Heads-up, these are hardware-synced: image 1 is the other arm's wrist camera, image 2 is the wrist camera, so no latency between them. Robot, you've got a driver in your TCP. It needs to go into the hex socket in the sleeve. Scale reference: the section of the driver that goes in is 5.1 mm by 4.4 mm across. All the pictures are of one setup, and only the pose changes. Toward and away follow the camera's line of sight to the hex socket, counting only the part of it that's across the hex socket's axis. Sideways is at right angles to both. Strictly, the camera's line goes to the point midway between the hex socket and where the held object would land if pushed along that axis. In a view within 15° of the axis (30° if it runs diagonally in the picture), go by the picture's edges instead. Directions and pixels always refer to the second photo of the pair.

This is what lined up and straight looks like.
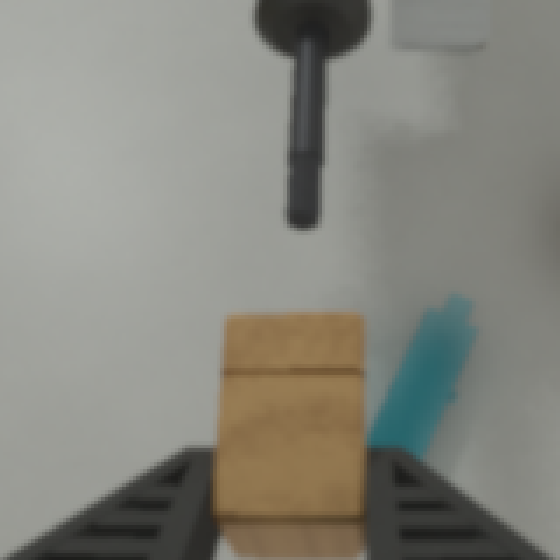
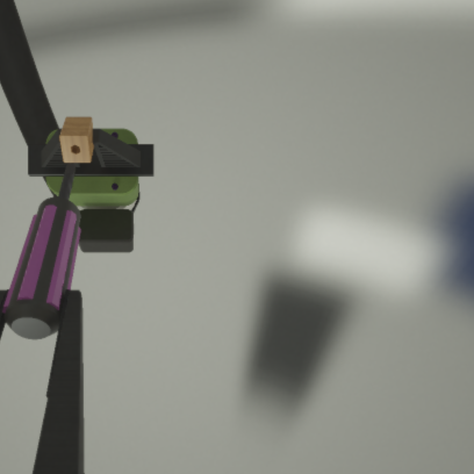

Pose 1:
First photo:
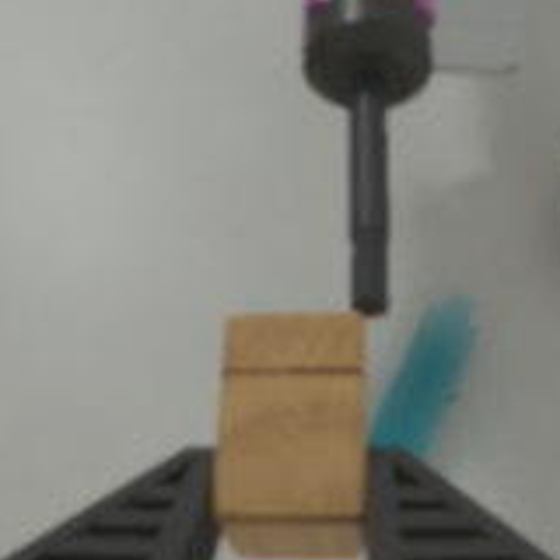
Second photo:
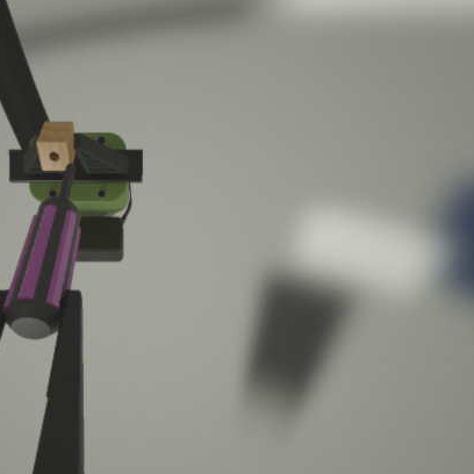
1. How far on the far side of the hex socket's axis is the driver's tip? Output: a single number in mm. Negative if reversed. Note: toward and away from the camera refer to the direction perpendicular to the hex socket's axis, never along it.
0.9
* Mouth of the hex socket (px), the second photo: x=54, y=156
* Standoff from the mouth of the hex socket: 2.2 mm
